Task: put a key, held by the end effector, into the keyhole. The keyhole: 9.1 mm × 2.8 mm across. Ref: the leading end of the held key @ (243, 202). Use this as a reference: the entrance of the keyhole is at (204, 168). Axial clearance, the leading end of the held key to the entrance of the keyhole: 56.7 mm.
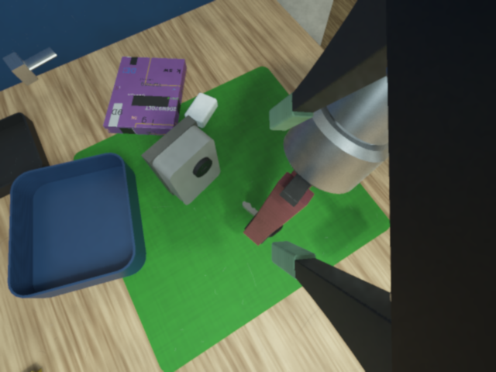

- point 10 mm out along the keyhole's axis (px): (210, 174)
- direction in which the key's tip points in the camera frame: [-0.70, -0.58, 0.41]
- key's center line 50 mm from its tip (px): (277, 232)

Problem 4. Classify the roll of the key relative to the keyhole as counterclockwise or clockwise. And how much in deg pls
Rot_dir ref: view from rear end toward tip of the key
Unclear from this view: somewhere between 51 degrees clockwise and 8 degrees counterclockwise. A closer look or another angle would help.

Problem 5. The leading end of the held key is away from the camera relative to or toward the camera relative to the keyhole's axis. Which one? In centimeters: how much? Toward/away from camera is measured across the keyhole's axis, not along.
Hard to tell from this view: somewhere between 0.20 cm away and 1.40 cm away. A closer look or another angle would help.
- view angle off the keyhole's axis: 67 degrees

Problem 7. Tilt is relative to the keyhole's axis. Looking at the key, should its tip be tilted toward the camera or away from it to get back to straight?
toward
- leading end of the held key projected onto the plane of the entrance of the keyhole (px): (206, 170)
